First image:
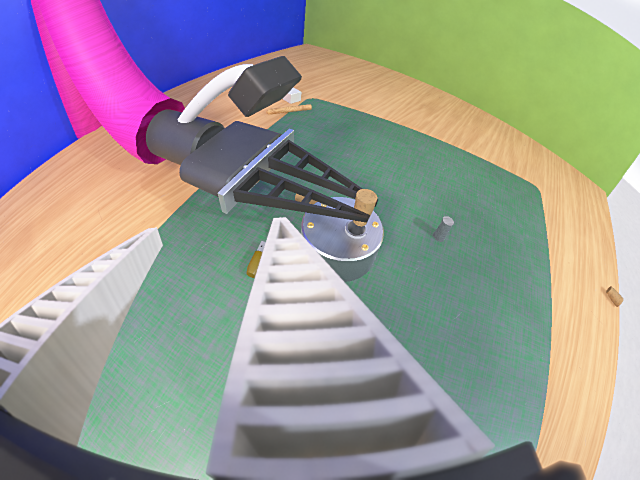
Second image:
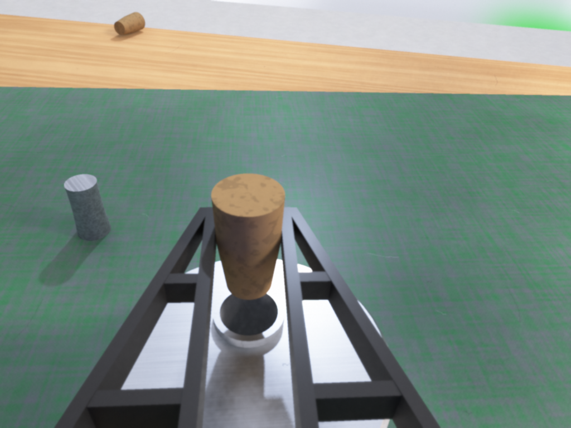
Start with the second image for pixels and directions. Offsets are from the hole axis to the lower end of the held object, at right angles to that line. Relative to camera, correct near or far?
Near
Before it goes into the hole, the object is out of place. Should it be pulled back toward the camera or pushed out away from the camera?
Pulled back
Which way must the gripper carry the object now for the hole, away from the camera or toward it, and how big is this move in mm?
Toward the camera, 1.4 mm.
